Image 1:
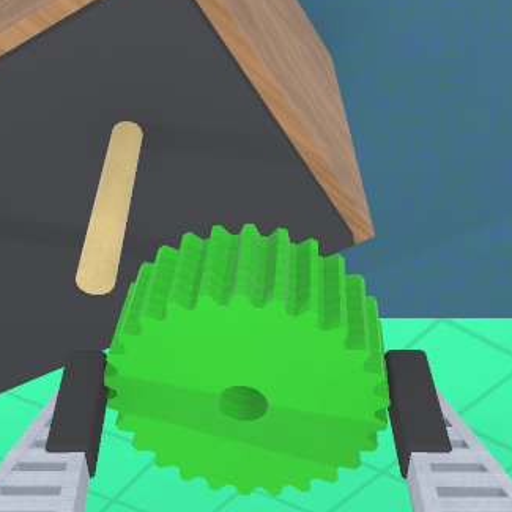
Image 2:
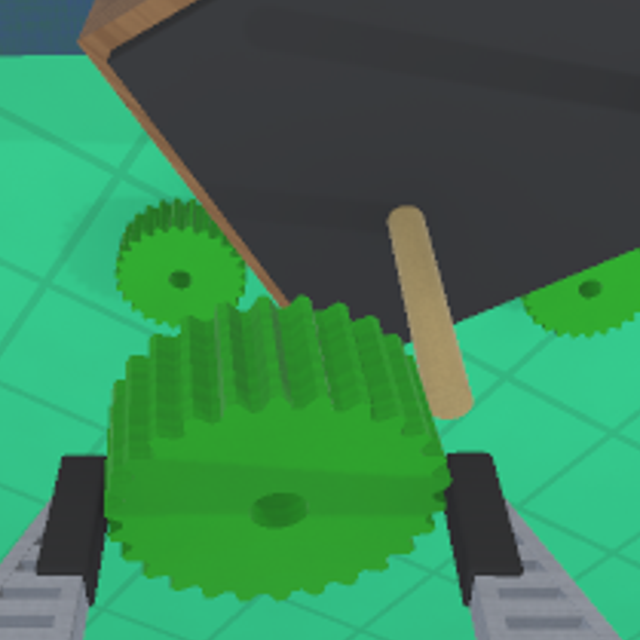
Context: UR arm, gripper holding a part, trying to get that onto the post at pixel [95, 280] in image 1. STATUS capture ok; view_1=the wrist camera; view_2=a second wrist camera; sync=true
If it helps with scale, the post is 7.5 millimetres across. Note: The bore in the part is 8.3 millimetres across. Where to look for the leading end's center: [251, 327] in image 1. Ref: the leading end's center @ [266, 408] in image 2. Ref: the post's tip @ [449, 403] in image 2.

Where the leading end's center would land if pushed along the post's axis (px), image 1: [250, 301]
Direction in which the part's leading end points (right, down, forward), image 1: [0.12, -0.47, 0.88]
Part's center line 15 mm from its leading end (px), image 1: [244, 392]
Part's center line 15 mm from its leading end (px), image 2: [277, 495]
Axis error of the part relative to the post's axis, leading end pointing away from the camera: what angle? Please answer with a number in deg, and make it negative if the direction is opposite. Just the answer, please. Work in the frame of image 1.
3
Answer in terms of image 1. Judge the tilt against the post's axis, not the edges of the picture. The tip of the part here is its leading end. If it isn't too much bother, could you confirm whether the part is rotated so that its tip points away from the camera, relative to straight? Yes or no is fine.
Yes
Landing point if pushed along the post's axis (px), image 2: [265, 377]
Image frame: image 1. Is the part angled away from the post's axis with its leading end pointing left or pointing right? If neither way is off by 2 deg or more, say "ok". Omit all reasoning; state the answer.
Right
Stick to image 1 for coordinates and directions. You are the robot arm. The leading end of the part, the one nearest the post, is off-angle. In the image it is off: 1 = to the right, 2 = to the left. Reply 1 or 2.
1
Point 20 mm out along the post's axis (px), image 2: [475, 511]
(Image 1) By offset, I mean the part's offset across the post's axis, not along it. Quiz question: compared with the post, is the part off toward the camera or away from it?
Away from it
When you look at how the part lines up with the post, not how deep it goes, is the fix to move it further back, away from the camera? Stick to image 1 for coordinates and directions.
No
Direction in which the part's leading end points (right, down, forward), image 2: [-0.08, -0.58, 0.81]
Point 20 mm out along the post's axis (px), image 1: [76, 368]
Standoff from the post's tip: 6.2 mm
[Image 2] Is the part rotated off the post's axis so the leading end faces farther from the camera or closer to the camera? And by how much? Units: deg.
Closer, 5 deg
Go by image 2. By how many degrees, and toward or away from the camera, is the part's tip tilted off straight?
5 degrees, toward the camera.
